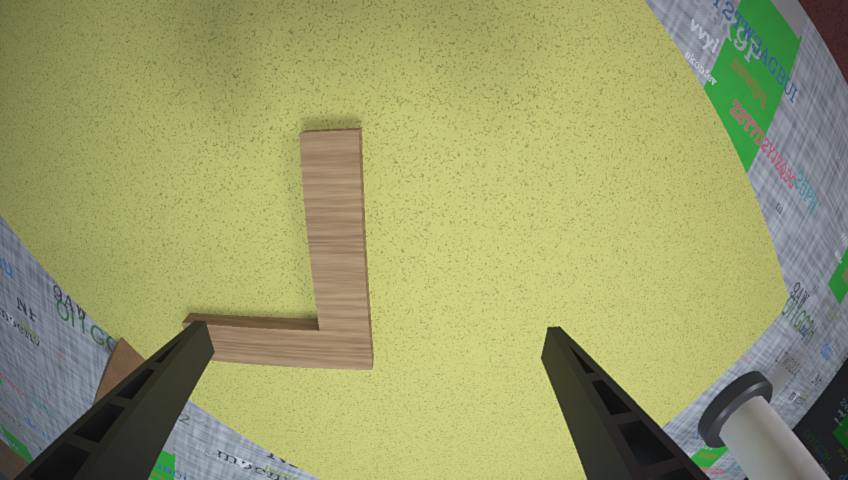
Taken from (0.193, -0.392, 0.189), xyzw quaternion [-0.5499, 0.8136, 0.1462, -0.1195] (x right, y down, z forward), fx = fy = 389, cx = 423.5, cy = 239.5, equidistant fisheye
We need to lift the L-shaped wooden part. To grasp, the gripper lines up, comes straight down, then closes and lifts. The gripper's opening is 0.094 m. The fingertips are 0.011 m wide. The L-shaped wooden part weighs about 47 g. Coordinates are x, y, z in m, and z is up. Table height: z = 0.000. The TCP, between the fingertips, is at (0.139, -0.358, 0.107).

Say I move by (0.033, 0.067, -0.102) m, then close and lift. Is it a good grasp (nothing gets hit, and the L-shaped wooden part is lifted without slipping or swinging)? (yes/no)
no

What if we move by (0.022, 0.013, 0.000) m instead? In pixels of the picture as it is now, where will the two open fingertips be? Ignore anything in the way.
(141, 287) and (476, 297)

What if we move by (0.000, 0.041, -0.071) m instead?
(212, 272) and (406, 276)

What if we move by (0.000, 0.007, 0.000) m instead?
(195, 341) and (520, 350)

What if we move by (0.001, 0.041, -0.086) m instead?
(224, 258) and (406, 261)

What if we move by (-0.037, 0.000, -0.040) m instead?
(303, 351) and (534, 351)

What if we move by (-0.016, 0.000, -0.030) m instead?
(269, 324) and (529, 326)
